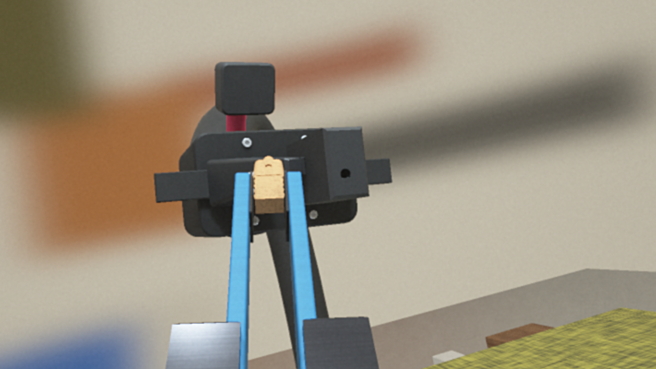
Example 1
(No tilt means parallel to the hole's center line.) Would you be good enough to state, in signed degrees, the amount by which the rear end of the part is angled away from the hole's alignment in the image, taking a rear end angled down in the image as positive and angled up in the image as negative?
+23.1°
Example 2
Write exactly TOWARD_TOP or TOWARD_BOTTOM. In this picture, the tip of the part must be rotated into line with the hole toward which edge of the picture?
TOWARD_BOTTOM
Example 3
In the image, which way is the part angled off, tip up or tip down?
Tip up
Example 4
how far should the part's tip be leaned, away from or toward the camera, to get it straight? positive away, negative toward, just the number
-25.5°
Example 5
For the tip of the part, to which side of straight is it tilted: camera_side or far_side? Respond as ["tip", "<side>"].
["tip", "far_side"]
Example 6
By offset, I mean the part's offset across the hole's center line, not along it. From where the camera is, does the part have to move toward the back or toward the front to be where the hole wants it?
back
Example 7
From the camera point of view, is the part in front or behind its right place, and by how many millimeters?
In front, 28.9 mm
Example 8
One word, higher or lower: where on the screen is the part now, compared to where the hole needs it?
higher
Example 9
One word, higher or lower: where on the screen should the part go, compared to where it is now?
lower
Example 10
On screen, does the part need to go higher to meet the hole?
No
